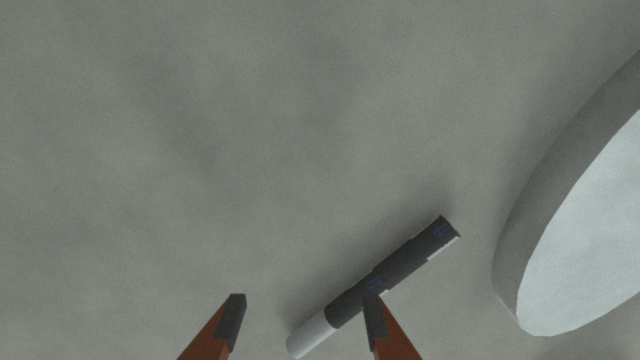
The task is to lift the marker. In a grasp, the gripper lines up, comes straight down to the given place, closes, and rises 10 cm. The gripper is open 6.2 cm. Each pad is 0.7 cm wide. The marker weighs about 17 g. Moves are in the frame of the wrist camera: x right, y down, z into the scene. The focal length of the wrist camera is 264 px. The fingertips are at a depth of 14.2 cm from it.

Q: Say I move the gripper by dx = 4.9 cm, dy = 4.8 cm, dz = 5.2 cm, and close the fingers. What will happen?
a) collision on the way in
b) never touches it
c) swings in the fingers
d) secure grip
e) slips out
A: a
